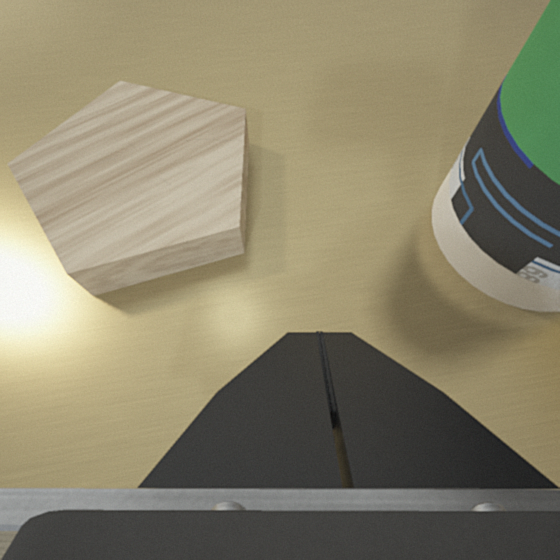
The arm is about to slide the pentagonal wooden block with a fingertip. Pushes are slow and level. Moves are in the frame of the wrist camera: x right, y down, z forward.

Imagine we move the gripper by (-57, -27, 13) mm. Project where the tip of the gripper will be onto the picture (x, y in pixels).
(128, 245)

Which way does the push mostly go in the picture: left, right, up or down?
left

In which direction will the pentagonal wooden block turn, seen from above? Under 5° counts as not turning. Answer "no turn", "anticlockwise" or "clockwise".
clockwise
